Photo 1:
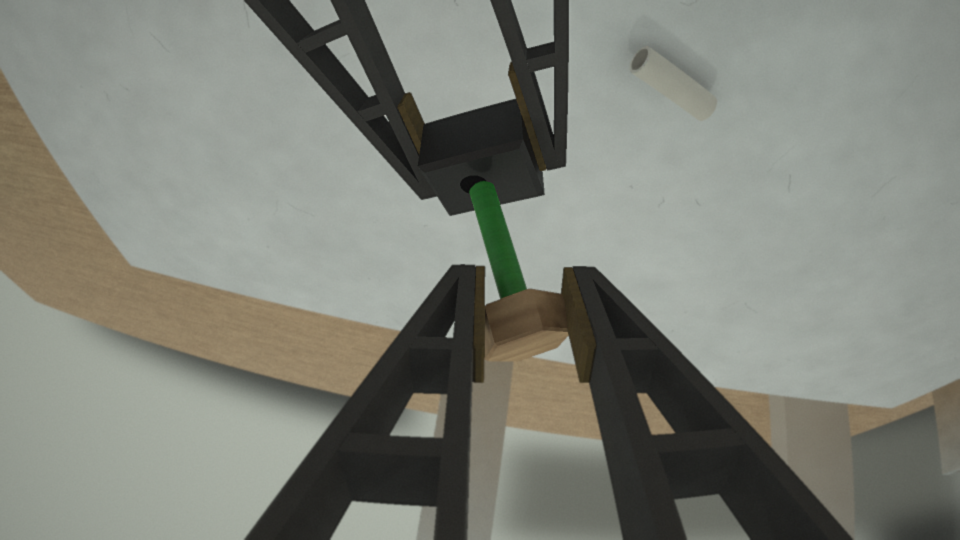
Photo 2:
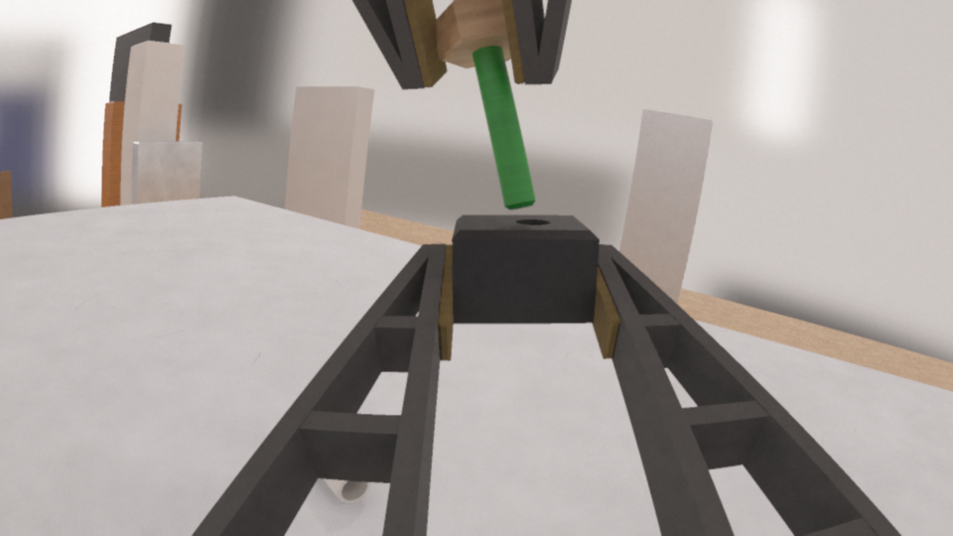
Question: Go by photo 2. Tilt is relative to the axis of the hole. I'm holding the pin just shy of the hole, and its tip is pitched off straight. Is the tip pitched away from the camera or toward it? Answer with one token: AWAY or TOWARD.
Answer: TOWARD
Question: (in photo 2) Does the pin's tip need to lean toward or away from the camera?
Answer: It needs to lean away from the camera.
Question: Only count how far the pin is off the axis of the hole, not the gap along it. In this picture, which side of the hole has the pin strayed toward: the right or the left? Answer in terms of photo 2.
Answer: It has strayed toward the left.
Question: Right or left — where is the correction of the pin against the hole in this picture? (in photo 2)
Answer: Right
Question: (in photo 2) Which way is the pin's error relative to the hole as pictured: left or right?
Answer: Left
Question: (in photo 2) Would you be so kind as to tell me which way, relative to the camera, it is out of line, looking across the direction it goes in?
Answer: Toward the camera
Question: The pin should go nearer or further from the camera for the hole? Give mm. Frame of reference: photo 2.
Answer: Further, 1.9 mm.
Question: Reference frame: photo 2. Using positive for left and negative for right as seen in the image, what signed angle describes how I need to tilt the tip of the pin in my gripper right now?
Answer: 13°
